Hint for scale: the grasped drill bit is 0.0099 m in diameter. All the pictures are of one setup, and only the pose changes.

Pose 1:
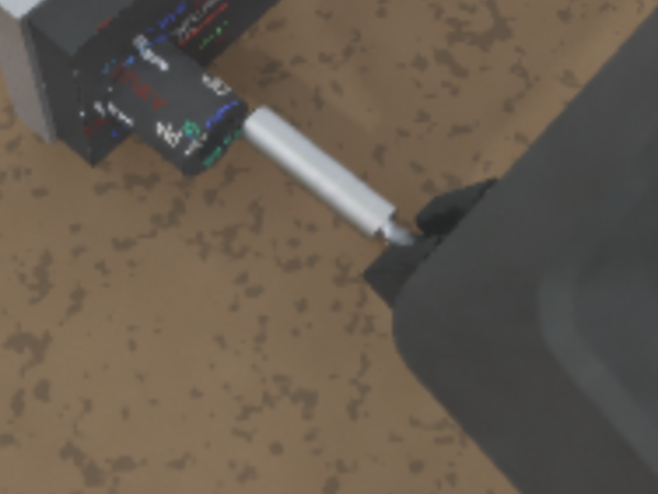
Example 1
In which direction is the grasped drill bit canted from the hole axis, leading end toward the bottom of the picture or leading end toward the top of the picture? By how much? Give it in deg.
0°

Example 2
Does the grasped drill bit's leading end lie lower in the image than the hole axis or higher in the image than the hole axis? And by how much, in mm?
8 mm higher
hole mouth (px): (217, 139)
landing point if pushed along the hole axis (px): (243, 114)
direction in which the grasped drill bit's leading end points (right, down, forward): [-0.75, -0.60, 0.27]
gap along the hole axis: 2 mm

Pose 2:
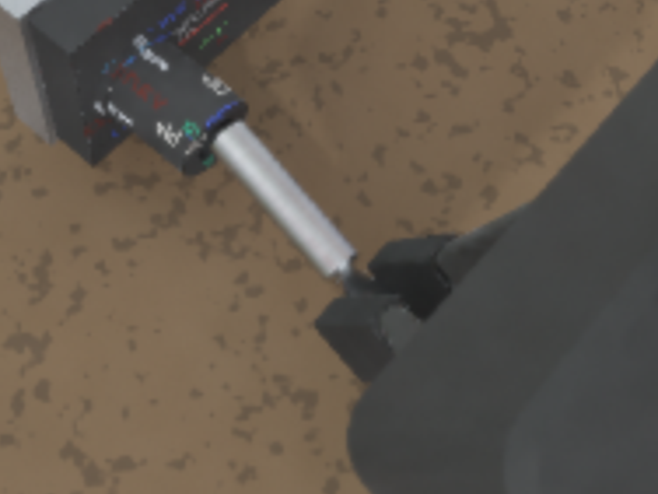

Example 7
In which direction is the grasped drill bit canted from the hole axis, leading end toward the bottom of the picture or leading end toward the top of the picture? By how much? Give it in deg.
10° up

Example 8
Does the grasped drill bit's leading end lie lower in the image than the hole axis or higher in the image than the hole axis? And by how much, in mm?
2 mm higher
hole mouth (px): (217, 139)
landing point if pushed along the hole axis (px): (216, 127)
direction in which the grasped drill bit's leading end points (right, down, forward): [-0.64, -0.73, 0.22]
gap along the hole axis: 2 mm

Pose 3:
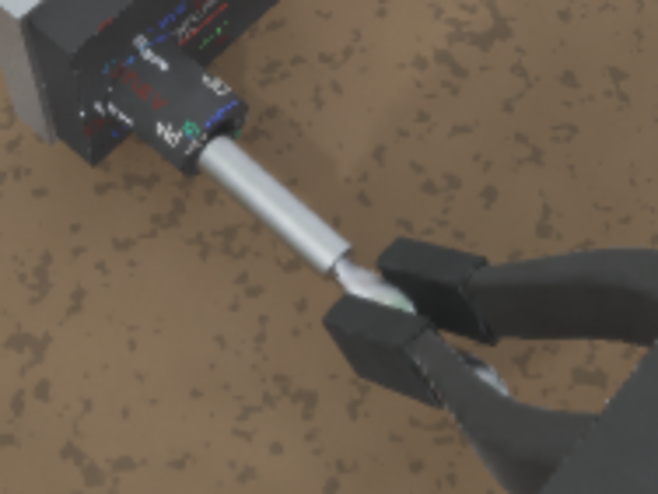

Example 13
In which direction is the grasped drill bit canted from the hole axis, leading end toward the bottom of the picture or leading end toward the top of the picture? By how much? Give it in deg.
2° up

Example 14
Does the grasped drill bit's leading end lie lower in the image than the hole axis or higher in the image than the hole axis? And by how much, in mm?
3 mm lower
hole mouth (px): (217, 139)
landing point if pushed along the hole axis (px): (205, 146)
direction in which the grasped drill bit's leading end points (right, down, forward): [-0.71, -0.62, 0.33]
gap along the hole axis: 2 mm

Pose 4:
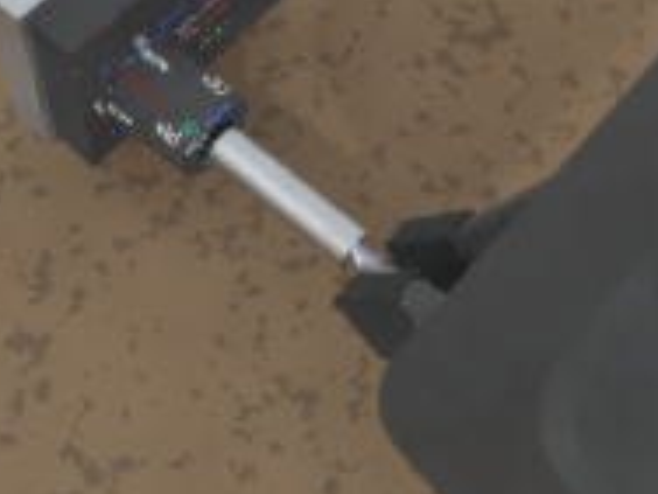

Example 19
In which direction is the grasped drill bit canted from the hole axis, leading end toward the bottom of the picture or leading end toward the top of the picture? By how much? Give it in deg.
0°

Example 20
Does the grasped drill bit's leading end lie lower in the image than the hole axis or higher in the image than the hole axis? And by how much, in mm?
0 mm
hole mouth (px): (217, 139)
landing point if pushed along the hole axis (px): (217, 139)
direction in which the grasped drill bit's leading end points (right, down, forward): [-0.75, -0.60, 0.27]
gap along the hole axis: 1 mm

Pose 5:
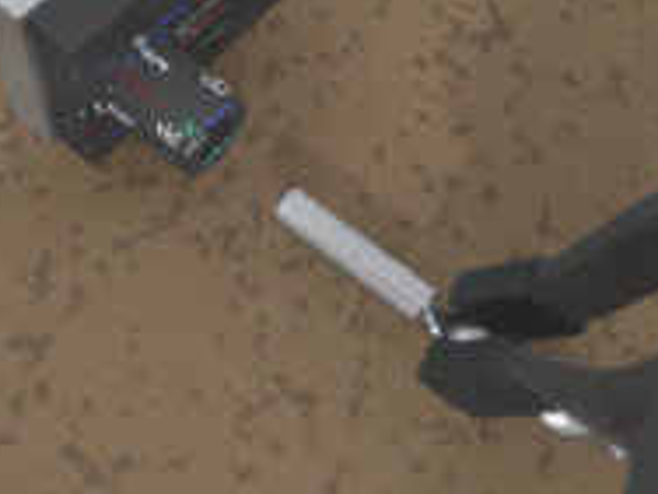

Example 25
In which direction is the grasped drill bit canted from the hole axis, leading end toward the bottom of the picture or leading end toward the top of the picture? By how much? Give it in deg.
2° down

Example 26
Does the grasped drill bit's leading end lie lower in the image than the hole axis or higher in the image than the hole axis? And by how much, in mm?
2 mm lower
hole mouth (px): (217, 139)
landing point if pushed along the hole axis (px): (217, 150)
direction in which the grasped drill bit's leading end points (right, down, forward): [-0.78, -0.58, 0.24]
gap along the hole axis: 20 mm

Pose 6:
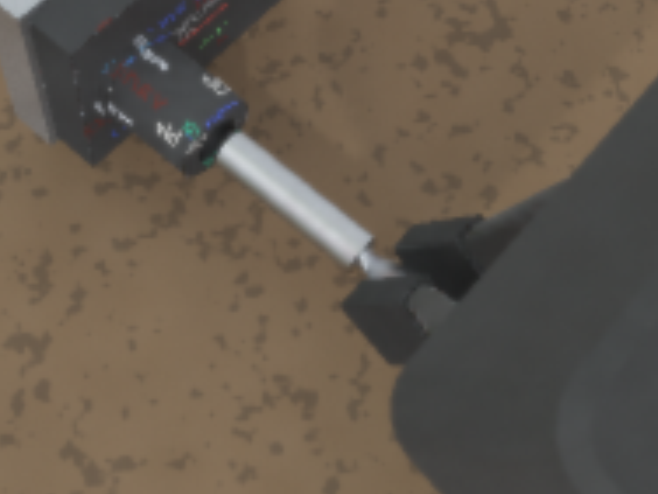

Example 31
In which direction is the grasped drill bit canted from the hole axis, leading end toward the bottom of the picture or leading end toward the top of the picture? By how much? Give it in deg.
0°

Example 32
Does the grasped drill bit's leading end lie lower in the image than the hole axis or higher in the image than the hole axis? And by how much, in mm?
0 mm
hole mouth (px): (217, 139)
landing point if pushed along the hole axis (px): (216, 138)
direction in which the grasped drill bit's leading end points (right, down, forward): [-0.75, -0.60, 0.27]
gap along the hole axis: 3 mm

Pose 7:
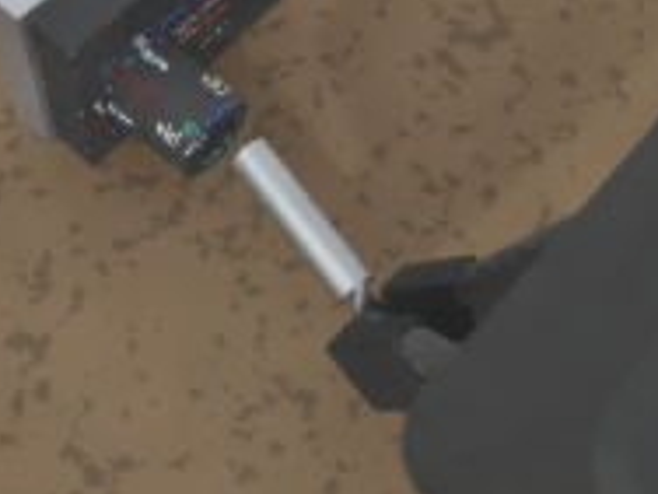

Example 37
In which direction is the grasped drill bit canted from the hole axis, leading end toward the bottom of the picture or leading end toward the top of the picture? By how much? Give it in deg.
12° up

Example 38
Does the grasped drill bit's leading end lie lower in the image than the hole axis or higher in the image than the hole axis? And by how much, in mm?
2 mm higher
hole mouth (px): (217, 139)
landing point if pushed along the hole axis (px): (216, 127)
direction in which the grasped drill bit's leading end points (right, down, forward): [-0.60, -0.75, 0.28]
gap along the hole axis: 9 mm

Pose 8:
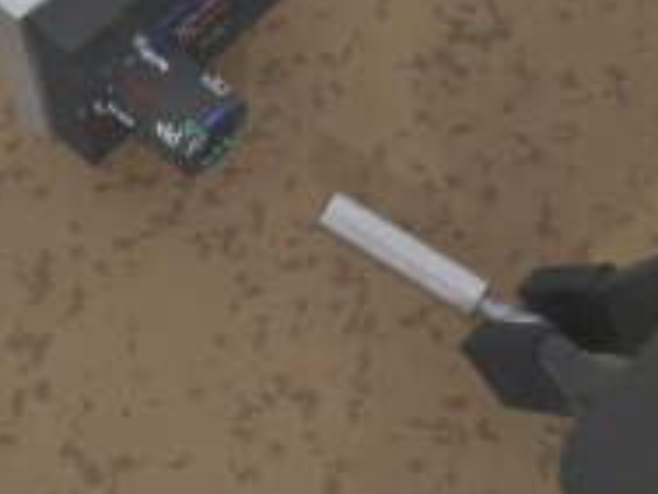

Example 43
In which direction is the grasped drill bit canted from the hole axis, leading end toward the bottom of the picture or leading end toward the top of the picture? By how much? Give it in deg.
7° down

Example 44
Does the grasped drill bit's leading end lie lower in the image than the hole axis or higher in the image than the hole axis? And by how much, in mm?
3 mm higher
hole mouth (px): (217, 139)
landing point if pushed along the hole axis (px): (232, 134)
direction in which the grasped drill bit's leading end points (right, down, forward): [-0.83, -0.51, 0.22]
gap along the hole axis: 29 mm
